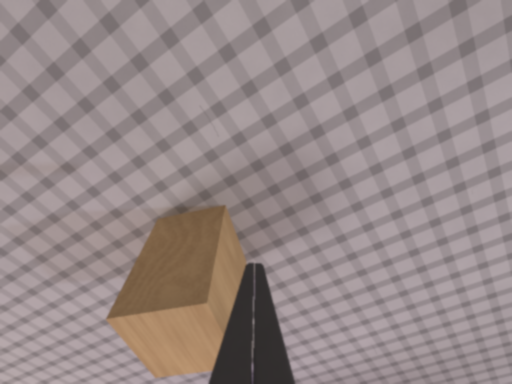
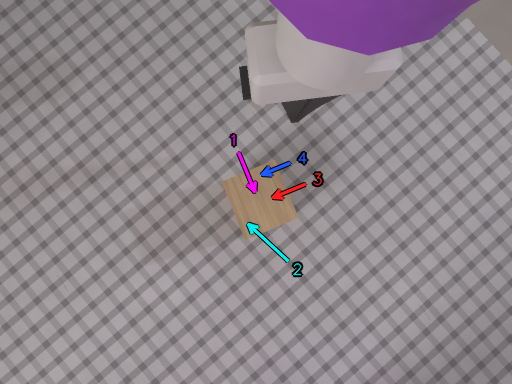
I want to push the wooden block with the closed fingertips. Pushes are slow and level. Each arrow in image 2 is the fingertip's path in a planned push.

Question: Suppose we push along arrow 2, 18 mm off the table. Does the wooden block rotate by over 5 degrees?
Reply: Yes
